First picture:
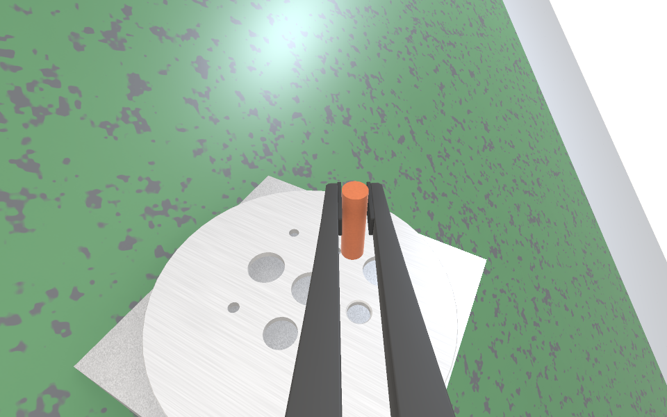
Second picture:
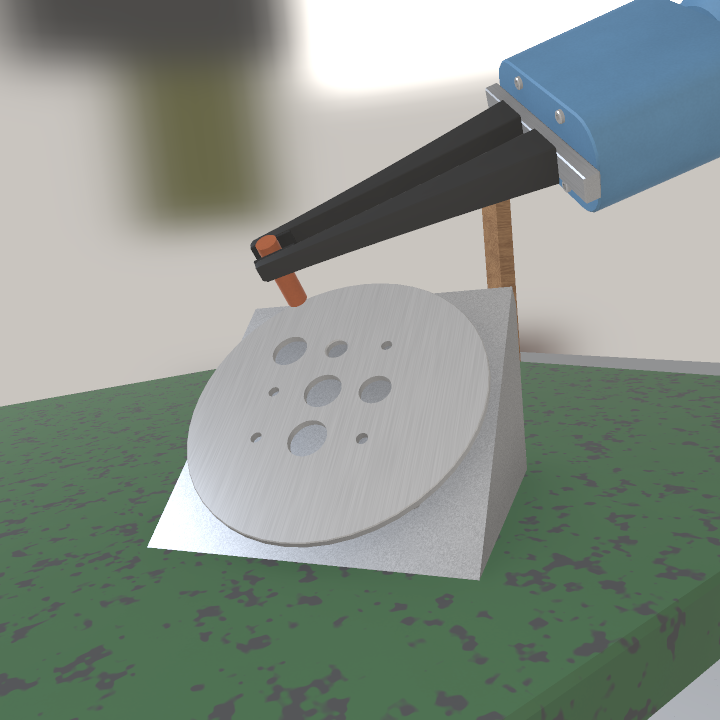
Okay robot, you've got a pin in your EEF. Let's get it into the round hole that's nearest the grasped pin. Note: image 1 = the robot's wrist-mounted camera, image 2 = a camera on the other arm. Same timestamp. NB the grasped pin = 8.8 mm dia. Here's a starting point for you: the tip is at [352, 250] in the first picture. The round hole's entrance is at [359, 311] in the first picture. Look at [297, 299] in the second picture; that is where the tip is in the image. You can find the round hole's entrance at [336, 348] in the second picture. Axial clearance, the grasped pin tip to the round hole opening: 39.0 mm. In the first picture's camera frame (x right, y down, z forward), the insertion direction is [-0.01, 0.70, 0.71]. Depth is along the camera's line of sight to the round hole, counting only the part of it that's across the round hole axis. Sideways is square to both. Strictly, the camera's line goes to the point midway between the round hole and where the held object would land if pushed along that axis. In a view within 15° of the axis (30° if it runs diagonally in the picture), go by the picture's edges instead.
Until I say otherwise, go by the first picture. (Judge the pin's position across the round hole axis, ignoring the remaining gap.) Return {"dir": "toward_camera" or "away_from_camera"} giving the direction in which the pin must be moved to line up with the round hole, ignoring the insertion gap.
{"dir": "toward_camera"}
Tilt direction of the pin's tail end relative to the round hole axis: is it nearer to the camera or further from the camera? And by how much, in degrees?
0 degrees
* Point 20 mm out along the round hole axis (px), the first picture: [362, 287]
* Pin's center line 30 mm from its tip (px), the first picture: [354, 194]
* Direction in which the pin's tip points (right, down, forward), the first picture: [0.01, 0.70, 0.72]
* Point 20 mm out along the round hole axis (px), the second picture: [321, 319]
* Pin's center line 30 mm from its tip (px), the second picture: [268, 246]
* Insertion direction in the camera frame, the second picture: [0.33, 0.64, 0.69]
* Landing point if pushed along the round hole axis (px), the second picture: [330, 358]
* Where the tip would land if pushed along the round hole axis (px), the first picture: [348, 302]
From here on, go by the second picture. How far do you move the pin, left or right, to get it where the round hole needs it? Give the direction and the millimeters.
5.0 mm right
